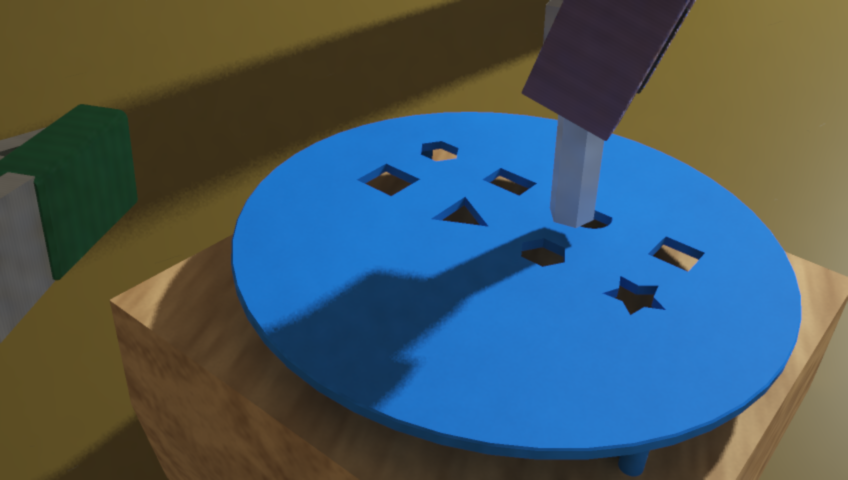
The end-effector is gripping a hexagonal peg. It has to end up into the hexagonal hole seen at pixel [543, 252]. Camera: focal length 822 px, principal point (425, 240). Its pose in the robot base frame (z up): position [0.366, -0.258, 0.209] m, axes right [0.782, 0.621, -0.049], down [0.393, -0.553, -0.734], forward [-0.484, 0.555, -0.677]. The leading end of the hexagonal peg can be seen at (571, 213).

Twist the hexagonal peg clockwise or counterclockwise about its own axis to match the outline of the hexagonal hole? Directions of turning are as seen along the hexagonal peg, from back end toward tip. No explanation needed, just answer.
clockwise
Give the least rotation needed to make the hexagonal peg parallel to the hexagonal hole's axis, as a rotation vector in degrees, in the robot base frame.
[-7, 0, 0]
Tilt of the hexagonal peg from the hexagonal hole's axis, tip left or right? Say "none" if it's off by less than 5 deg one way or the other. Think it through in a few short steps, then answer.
Tip at (571, 213)
20 mm back along its center line: (579, 143)
If it were straight, that would be at (585, 139)
The difference has a component of 5.3 px left
At about 4.51 px/mm, that's 5.3 / 4.51 = 1.2 mm
Its back end leans asin(1.2 / 20) = 3° that way, so its tip points right
Answer: none
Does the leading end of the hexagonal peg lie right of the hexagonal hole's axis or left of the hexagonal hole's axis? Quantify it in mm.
4.8 mm right
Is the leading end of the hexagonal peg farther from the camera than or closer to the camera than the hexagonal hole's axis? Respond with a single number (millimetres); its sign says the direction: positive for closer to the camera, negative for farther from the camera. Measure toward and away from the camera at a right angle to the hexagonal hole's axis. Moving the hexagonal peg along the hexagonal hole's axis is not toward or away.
-10.7
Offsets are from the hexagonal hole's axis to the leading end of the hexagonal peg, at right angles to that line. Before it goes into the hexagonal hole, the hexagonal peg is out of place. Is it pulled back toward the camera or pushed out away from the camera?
Pushed out
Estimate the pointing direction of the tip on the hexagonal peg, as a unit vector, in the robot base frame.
[0.01, -0.05, -1.00]
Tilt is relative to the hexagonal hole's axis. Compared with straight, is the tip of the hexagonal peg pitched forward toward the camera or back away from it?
The tip is pitched back away from the camera.
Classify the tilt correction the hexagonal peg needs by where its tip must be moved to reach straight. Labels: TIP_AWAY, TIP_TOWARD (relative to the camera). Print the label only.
TIP_TOWARD
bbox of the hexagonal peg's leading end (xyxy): [550, 200, 592, 227]
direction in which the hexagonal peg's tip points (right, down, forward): [0.03, 0.76, 0.65]
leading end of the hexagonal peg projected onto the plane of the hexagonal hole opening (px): (568, 231)
